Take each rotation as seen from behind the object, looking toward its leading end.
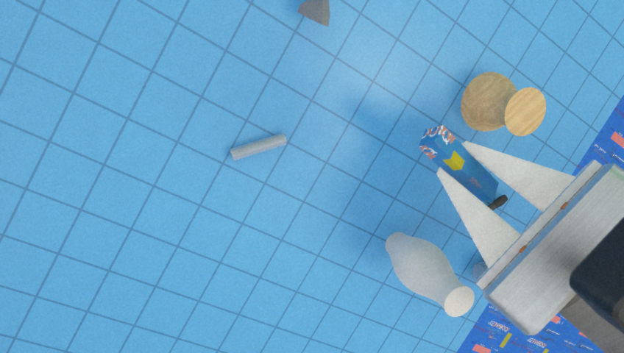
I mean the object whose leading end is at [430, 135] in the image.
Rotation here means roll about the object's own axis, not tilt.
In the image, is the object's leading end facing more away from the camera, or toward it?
Toward

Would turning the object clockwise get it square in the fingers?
No

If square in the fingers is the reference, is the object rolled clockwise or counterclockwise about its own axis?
Clockwise
